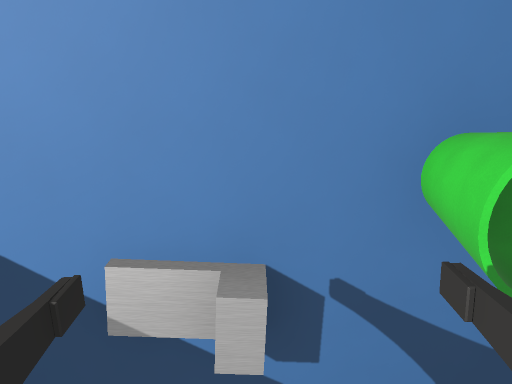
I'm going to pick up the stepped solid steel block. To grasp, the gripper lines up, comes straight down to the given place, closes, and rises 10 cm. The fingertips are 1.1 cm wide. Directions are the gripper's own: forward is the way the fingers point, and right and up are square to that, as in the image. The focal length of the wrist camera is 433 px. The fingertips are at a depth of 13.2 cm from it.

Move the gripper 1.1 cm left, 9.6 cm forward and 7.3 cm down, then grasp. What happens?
It's held firmly, and lifts cleanly.

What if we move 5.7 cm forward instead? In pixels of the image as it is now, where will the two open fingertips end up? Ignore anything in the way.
[133, 228] and [385, 219]

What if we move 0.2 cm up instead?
[82, 283] and [440, 270]
